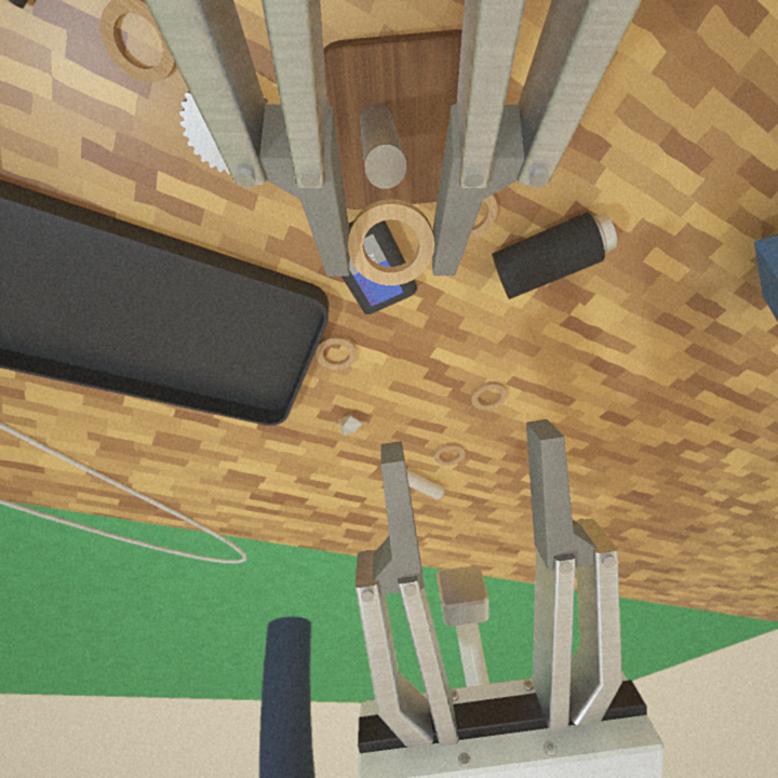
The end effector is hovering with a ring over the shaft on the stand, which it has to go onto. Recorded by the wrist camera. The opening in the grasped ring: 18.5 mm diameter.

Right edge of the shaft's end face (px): (406, 162)
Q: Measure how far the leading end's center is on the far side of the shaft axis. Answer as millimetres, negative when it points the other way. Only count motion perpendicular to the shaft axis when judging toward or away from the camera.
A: 15.1
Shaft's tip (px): (385, 167)
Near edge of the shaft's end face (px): (381, 145)
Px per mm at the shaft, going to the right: 2.9
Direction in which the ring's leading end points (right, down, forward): [0.00, -0.69, 0.72]
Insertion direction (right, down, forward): [-0.08, -0.70, 0.71]
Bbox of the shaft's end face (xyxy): [364, 144, 406, 188]
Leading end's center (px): (391, 241)
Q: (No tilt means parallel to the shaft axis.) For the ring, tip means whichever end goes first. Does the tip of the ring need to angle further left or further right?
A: Further left
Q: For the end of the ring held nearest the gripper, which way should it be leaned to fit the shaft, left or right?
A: right
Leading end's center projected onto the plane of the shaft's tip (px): (385, 211)
